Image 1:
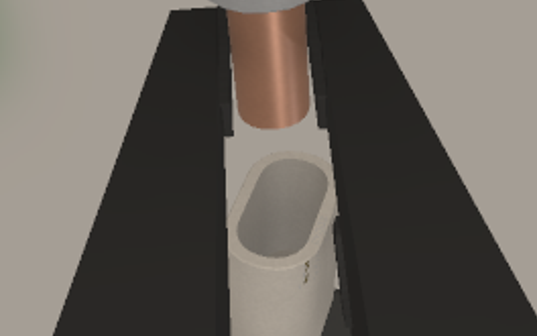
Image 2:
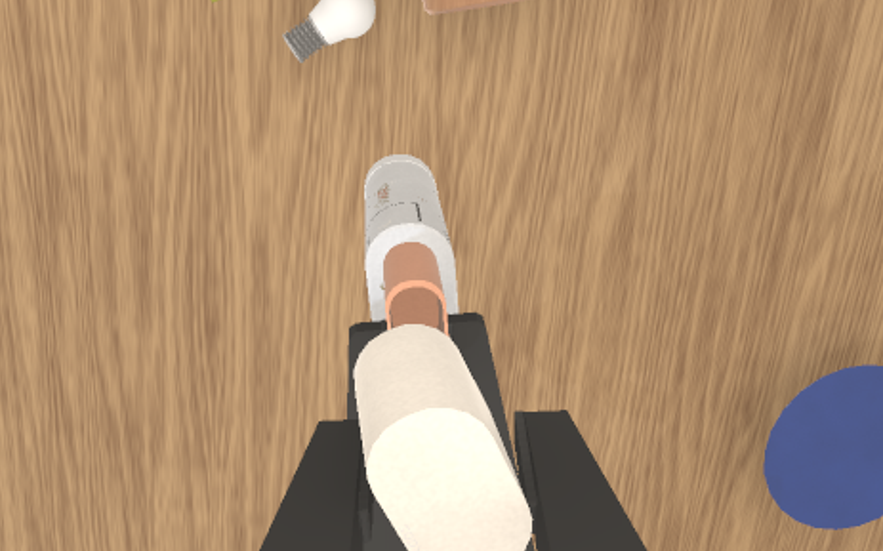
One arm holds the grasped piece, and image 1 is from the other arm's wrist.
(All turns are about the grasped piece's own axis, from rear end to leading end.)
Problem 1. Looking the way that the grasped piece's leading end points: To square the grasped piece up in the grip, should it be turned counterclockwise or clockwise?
Clockwise

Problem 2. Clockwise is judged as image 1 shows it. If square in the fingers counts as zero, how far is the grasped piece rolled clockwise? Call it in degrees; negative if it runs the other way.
23

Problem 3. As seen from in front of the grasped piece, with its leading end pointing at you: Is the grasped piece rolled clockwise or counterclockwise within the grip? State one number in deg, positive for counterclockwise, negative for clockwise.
-23
